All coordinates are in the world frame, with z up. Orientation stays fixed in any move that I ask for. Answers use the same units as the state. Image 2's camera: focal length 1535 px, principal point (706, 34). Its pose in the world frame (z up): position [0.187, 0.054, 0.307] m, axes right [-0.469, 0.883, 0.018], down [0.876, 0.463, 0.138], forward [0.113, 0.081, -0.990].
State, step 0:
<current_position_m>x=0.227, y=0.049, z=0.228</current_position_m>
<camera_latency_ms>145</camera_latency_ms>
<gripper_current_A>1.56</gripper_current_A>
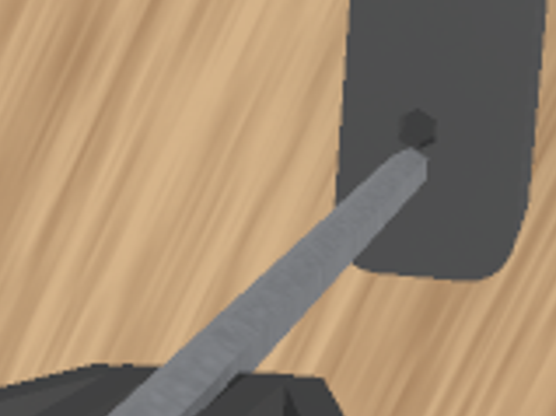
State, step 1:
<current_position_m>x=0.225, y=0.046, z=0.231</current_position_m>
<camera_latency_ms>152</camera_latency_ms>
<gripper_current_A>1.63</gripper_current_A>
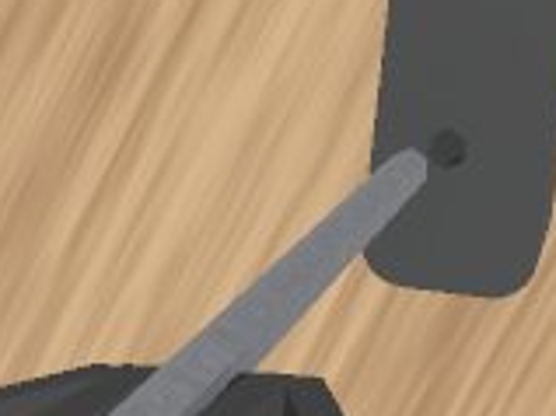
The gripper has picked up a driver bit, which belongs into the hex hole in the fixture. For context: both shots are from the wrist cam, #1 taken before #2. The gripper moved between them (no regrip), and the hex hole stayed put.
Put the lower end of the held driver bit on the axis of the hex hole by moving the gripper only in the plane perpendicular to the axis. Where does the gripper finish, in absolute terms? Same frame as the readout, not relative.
x=0.224, y=0.048, z=0.231
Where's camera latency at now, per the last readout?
152 ms
